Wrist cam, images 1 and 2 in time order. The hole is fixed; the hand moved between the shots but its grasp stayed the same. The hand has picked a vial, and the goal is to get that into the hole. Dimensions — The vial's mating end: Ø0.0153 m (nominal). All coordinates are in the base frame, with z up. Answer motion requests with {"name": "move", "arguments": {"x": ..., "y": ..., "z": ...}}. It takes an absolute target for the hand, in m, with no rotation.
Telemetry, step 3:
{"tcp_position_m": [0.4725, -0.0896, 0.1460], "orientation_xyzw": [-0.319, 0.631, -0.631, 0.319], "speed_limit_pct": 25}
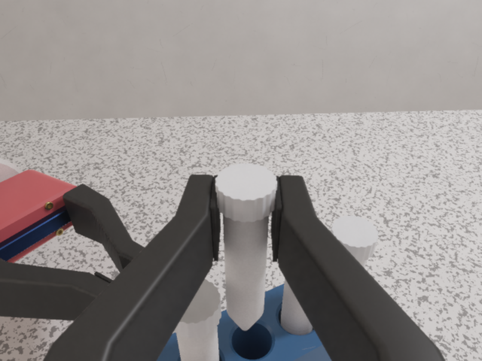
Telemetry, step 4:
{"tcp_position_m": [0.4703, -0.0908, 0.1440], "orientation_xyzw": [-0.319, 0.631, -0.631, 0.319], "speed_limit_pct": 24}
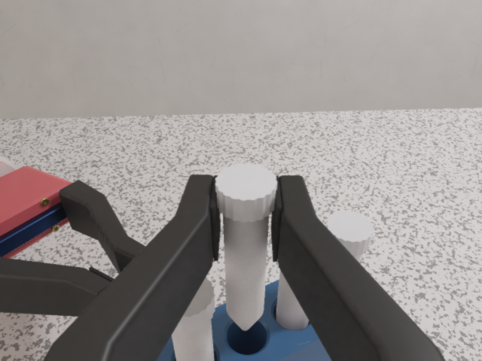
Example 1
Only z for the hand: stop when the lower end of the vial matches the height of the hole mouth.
{"name": "move", "arguments": {"x": 0.4703, "y": -0.0908, "z": 0.1381}}

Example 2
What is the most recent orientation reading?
[-0.319, 0.631, -0.631, 0.319]
